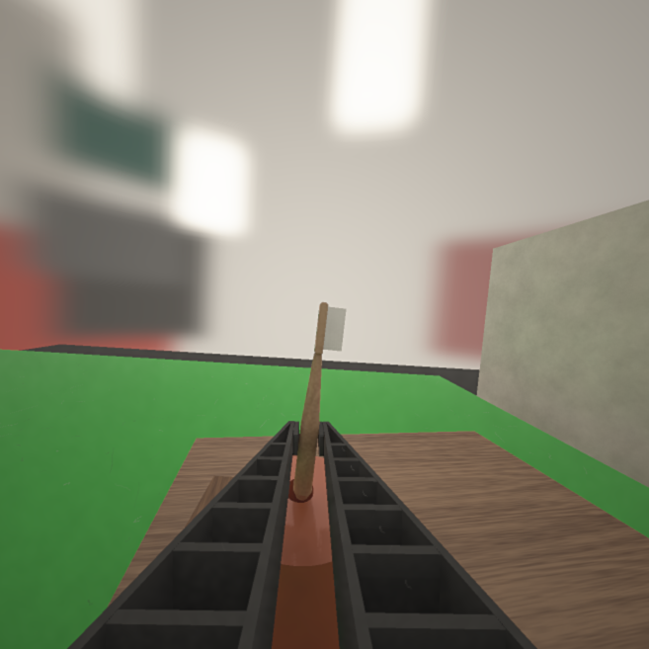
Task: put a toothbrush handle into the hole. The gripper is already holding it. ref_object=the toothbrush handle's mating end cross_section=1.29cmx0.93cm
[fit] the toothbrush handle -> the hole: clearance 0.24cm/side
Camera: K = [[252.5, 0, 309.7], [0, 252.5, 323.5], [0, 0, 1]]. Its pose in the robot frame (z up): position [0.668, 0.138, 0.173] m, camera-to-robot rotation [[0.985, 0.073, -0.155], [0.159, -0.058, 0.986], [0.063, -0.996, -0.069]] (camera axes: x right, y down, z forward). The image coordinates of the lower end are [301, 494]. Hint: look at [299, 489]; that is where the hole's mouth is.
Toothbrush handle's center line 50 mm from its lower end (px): [313, 396]
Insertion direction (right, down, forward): [-0.06, 1.00, 0.07]
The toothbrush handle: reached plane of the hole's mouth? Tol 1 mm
Yes
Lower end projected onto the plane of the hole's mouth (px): [301, 495]
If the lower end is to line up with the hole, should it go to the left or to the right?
Left
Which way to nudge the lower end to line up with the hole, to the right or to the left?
Left
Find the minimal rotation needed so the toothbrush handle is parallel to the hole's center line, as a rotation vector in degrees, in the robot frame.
[5, -2, 0]
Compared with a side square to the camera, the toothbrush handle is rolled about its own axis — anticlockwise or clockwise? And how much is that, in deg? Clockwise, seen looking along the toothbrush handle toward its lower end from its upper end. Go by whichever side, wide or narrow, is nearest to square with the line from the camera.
Anticlockwise, 3 degrees
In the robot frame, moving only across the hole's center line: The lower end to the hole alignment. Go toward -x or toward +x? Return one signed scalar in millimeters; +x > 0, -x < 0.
-1.7
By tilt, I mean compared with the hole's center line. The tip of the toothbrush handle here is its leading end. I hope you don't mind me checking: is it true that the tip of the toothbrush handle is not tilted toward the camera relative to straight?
No
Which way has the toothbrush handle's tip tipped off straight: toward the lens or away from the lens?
Toward the lens, by 4°.
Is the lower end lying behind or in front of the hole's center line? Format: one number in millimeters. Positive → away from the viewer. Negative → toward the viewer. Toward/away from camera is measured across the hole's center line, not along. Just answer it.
-4.2
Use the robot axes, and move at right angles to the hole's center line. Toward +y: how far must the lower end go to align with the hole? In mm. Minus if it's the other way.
4.0
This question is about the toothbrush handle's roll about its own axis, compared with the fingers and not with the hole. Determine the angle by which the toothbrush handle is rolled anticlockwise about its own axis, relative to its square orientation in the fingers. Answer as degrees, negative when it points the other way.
0
